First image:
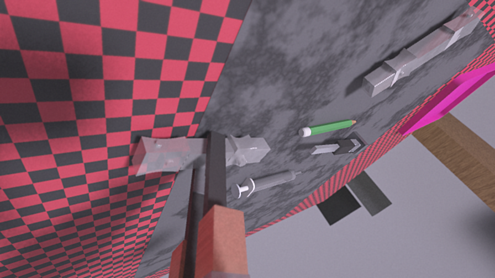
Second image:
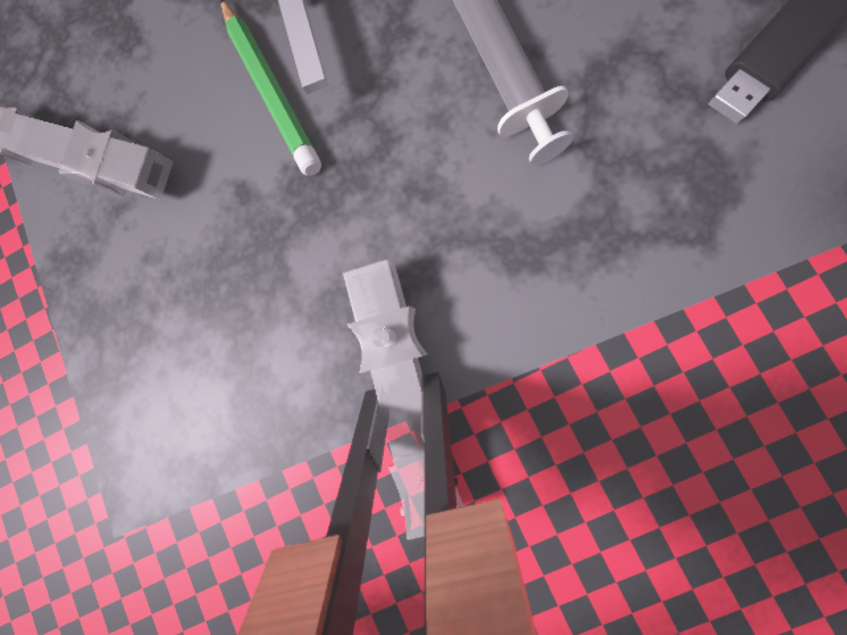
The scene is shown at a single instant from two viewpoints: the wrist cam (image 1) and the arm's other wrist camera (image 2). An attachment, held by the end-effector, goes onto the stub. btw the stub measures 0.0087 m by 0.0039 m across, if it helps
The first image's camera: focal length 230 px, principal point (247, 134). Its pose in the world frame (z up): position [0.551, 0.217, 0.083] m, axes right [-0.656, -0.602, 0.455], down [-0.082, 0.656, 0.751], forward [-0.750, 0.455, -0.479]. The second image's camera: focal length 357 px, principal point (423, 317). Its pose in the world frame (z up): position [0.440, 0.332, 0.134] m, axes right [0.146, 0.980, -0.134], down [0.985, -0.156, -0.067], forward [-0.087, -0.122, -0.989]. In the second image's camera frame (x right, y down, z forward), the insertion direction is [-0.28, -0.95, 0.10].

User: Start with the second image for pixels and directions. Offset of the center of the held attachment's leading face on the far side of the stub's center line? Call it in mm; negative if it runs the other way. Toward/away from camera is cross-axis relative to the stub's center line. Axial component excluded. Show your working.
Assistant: The second image: leading end at (369, 269), stub at (315, 86)
The first image: leading end at (261, 149), stub at (312, 150)
Let g be the gap along the axis, d the offset away from the second image's camera, and s the offset to the right in the second image
s ≈ 0.9 mm
In the second image it looks 56.2 mm out along the axis: 0.76 g + 0.66 d = 56.2
In the first image it looks -4.3 mm across the axis (down is positive): -0.94 d + 0.35 s = -4.3
Solving: g = 69.7 mm, d = 4.9 mm
=> 4.9
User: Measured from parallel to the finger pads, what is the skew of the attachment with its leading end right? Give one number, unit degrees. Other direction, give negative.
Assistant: 0
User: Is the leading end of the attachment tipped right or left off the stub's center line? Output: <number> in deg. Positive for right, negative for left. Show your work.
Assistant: Leading end at (369, 269)
50 mm back along its center line: (406, 405)
If it were straight, that would be at (408, 405)
The difference has a component of 2.4 px left
At about 2.91 px/mm, that's 2.4 / 2.91 = 0.8 mm
Its back end leans asin(0.8 / 50) = 1° that way, so its leading end points right
=> 1
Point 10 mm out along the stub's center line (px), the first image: (307, 150)
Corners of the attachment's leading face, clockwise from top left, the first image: (263, 137), (271, 149), (258, 162), (251, 150)
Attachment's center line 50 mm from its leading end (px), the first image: (206, 153)
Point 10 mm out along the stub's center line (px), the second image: (322, 111)
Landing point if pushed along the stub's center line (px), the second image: (320, 96)
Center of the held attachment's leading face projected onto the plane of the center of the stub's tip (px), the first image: (310, 146)
